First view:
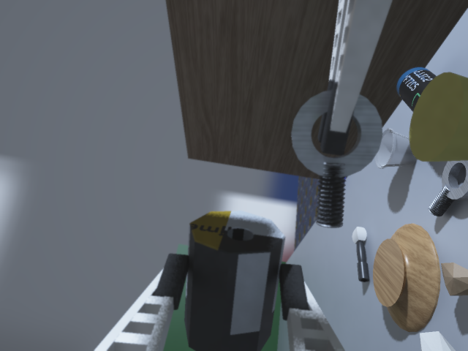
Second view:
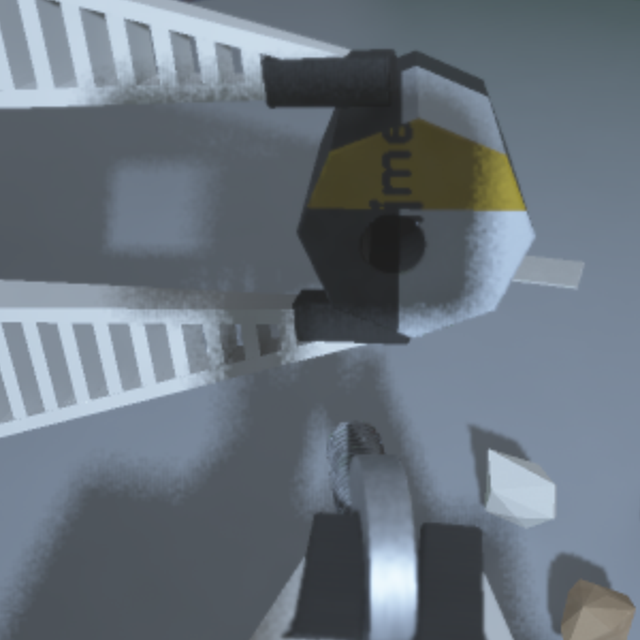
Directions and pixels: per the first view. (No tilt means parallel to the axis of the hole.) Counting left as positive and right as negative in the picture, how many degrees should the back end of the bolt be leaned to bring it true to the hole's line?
-6°
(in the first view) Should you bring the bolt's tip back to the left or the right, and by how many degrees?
The left, 6°
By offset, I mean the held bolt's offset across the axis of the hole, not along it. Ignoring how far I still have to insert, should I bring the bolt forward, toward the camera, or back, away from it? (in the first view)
I should bring it back.
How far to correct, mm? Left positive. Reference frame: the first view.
33.4 mm
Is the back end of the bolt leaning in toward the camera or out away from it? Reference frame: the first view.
away
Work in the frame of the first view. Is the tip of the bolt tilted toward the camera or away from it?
toward
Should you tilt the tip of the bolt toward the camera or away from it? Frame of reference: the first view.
away
